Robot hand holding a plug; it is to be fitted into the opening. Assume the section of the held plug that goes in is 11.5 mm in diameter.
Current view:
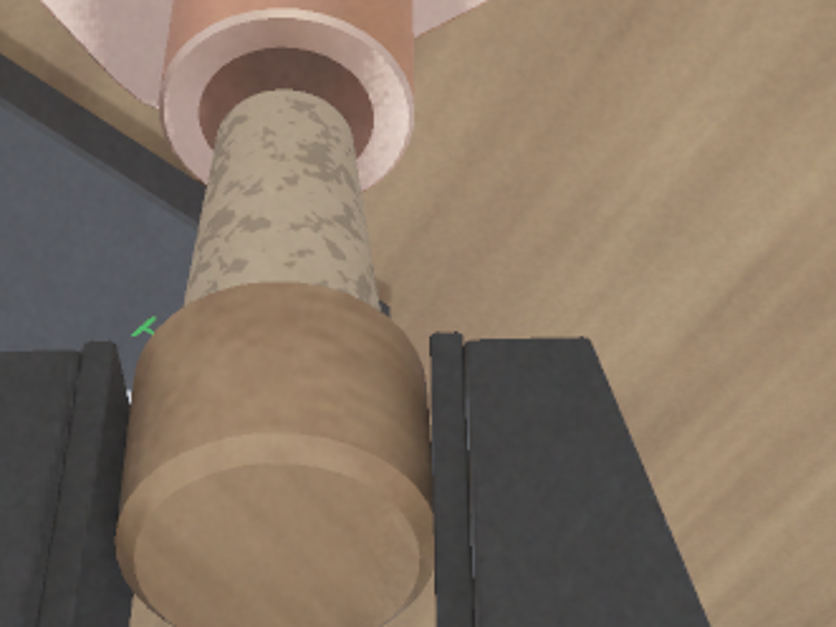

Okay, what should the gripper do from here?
Tilt the plug's back end 6 deg farther from the camera, pivoting on its tip. Then push it straight in.

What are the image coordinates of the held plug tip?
(284, 149)

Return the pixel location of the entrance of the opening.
(286, 118)

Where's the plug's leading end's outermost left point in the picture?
(215, 145)

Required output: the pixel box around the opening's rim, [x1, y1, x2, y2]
[198, 47, 373, 184]

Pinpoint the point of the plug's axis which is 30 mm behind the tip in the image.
(279, 474)

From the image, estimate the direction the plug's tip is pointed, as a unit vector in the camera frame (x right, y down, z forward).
[-0.03, -0.66, 0.75]

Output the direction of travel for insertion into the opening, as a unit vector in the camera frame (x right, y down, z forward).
[0.01, -0.73, 0.68]

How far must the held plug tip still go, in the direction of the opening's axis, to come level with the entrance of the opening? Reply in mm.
3.1 mm

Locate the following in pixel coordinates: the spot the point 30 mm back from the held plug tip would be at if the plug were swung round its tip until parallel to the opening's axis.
(260, 513)

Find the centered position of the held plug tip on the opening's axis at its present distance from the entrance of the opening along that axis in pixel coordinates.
(284, 148)

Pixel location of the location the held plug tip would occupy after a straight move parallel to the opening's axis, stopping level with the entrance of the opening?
(286, 118)
